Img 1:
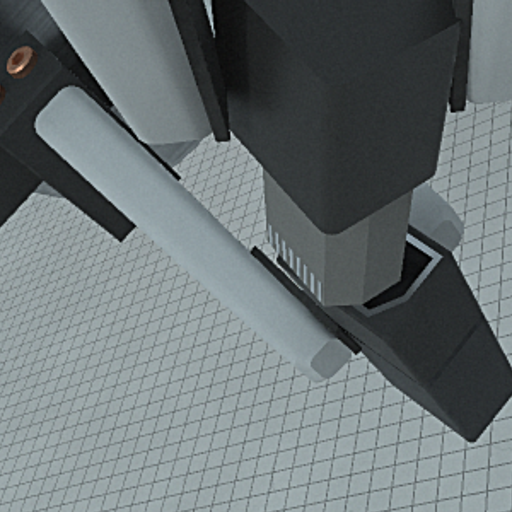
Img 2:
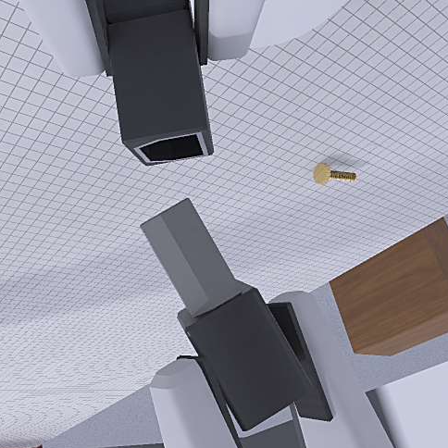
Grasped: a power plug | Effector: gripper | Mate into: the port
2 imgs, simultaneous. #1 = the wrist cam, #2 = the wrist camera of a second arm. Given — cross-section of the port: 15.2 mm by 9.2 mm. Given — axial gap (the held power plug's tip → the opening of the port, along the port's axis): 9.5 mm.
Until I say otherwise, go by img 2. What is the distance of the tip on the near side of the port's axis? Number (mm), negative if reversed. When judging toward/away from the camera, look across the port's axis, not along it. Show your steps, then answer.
Img 2: tip at [161, 212], port at [172, 150]
Img 1: tip at [327, 255], port at [361, 256]
Let g be the gap along the axis, d the offset away from img 2's camera, and s the offset to the right in img 2
s ≈ -3.3 mm
In img 2 it looks 9.8 mm out along the axis: 0.97 g + 0.23 d = 9.8
In img 1 it looks 2.3 mm out along the axis: 0.51 g - 0.85 d + 0.15 s = 2.3
Solving: g = 9.5 mm, d = 2.4 mm
So: -2.4
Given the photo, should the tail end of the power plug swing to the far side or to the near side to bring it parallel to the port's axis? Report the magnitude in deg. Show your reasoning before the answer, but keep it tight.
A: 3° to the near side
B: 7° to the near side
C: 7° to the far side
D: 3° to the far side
If it were straight, the power plug would be seen about 83° from end-on
It's seen about 90° from end-on
Its tail end leans 90 - 83 = 7° to the far side, so its tip points to the near side
So: B
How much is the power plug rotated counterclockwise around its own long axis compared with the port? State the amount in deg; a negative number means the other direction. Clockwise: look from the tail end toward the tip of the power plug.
-10
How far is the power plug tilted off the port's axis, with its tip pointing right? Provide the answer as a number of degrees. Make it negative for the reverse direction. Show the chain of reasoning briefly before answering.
Tip at [161, 212]
30 mm back along its center line: [250, 367]
If it were straight, that would be at [188, 395]
The difference has a component of 66.0 px right
At about 6.06 px/mm, that's 66.0 / 6.06 = 10.9 mm
Its tail end leans asin(10.9 / 30) = 21° that way, so its tip points left
So: -21
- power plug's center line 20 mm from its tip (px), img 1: [330, 126]
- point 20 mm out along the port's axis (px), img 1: [299, 173]
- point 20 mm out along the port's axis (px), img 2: [191, 272]
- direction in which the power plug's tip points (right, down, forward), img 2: [-0.50, -0.87, -0.05]
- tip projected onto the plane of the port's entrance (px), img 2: [153, 156]
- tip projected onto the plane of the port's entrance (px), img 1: [354, 288]
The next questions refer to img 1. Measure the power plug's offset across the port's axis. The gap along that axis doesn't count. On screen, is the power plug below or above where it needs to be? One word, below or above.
below
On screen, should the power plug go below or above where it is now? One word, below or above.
above
